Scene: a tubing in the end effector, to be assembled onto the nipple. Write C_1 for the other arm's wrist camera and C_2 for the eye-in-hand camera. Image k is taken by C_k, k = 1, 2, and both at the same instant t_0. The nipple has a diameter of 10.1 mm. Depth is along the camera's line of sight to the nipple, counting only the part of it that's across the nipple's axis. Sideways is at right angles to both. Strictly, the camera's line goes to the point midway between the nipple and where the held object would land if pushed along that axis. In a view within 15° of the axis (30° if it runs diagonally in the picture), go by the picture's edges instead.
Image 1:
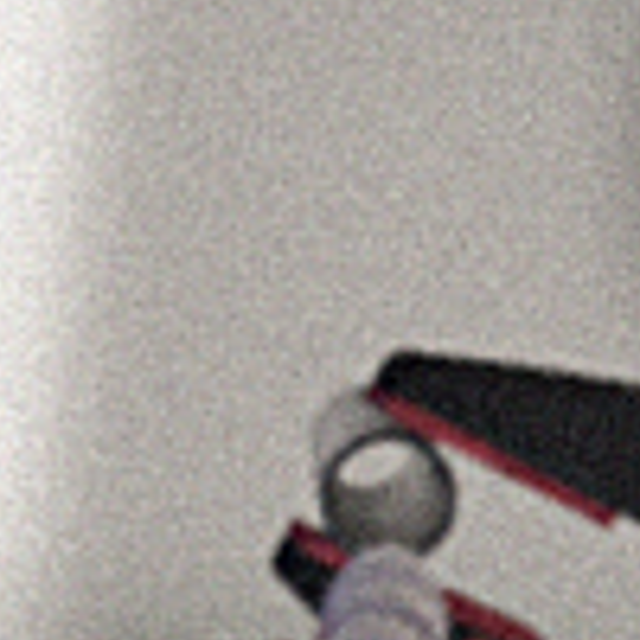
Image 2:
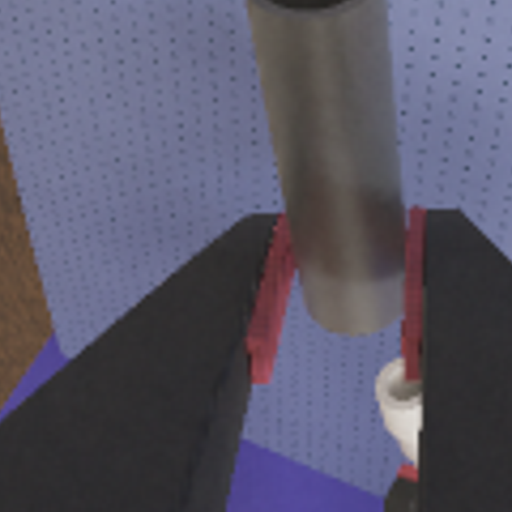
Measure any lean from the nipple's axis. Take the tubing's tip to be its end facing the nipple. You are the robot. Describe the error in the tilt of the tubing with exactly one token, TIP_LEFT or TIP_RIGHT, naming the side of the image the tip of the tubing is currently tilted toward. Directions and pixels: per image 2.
TIP_LEFT

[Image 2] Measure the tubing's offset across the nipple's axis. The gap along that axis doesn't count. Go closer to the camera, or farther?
Closer.
